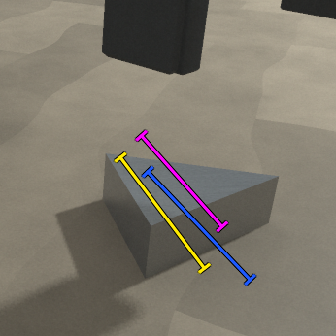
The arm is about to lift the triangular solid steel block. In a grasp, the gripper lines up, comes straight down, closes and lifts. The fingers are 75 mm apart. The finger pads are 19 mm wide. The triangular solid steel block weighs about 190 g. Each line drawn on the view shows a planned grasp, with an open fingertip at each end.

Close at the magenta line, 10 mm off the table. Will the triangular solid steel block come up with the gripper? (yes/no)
no
